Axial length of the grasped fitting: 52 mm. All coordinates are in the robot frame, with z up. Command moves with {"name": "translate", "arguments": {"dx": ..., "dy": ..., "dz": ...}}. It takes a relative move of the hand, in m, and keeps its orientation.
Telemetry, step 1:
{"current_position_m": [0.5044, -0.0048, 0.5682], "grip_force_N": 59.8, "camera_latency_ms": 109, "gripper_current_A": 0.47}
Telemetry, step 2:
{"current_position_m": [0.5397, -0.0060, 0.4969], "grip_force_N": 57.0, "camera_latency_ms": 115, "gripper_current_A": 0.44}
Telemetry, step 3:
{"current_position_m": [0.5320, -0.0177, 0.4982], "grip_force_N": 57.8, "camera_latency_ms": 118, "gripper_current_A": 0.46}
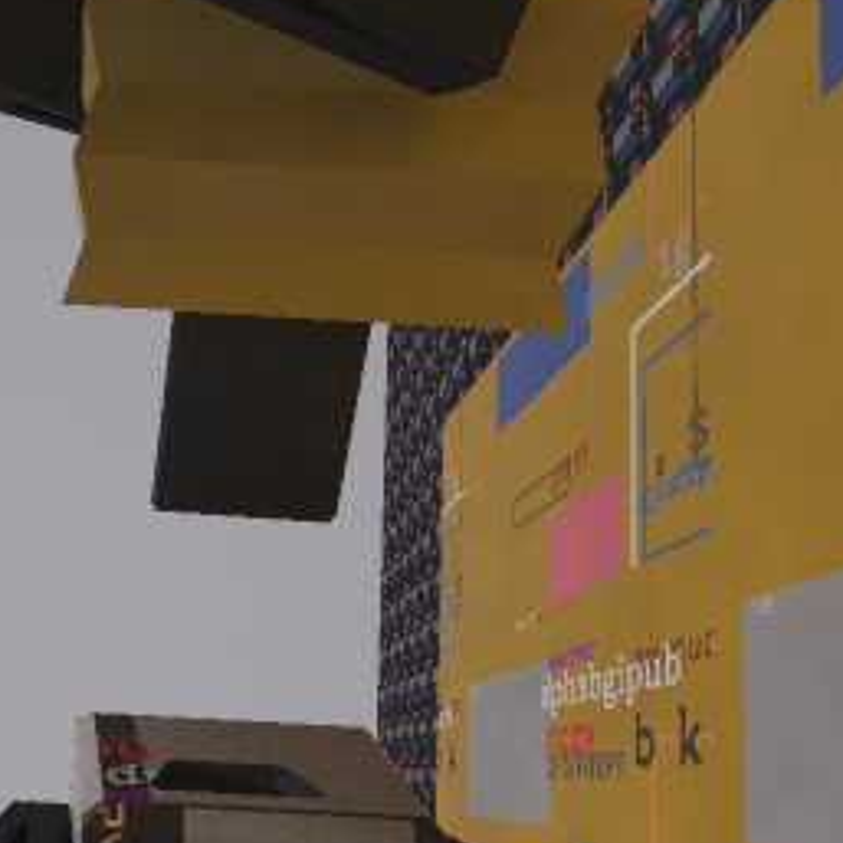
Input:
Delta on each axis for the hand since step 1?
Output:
[0.0276, -0.0129, -0.0700]
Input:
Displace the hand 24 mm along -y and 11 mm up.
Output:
{"name": "translate", "arguments": {"dx": 0.0000, "dy": -0.0240, "dz": 0.0110}}
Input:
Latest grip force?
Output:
57.8 N
